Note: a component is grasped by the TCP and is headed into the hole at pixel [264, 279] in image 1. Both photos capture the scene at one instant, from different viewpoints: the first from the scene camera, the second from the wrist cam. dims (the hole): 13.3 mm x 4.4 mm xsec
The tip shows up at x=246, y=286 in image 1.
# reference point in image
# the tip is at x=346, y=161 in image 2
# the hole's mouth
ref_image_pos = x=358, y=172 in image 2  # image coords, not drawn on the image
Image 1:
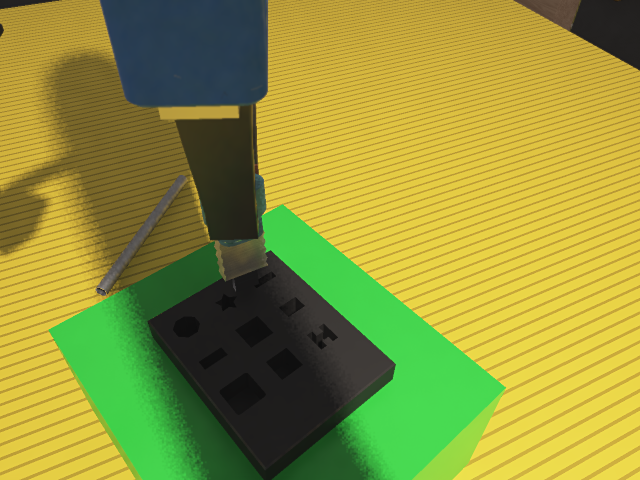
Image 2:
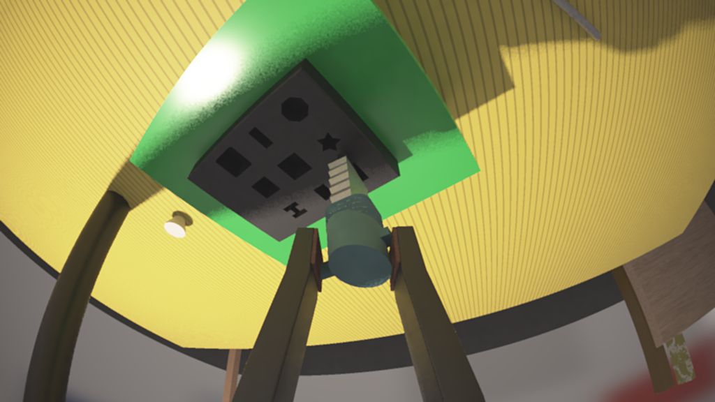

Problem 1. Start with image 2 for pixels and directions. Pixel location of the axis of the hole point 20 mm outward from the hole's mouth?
x=359, y=199
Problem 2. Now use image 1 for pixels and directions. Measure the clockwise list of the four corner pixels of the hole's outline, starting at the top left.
x=251, y=283, x=271, y=271, x=276, y=276, x=256, y=288
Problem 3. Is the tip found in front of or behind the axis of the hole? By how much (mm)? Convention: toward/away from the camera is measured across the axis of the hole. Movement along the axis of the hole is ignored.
in front, 5.2 mm
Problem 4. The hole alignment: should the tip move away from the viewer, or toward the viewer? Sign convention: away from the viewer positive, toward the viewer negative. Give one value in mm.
+5.2
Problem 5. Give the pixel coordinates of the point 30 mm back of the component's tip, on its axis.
x=239, y=242
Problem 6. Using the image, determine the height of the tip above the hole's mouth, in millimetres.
2.4 mm
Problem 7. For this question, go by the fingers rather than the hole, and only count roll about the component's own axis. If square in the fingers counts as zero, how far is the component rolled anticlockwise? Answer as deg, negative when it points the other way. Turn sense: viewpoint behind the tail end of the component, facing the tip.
+26
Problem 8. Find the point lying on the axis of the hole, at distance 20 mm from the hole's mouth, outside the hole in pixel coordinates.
x=262, y=253
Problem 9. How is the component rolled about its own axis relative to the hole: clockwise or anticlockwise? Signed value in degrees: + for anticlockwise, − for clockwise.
-11
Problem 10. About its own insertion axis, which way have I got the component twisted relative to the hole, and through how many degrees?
Clockwise, through 11 degrees.
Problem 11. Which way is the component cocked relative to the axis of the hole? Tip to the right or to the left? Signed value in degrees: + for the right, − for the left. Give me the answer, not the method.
+1
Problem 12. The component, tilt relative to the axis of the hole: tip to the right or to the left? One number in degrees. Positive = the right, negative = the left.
+1
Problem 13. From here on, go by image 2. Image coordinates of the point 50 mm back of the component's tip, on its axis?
x=357, y=240
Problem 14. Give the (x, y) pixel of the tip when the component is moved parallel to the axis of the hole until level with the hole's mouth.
x=346, y=158
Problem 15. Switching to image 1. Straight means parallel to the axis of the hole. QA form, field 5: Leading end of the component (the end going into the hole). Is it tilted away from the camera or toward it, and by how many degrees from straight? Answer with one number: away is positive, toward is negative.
-5°
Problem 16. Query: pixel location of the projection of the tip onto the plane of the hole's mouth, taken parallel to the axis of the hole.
x=246, y=289
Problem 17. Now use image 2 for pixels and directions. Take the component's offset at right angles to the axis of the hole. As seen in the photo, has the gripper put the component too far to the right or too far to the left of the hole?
It has put it too far to the left.
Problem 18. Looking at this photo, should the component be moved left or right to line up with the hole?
It should be moved right.
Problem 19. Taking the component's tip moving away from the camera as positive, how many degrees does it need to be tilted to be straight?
-2°
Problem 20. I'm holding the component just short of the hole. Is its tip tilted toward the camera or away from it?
Away from the camera.
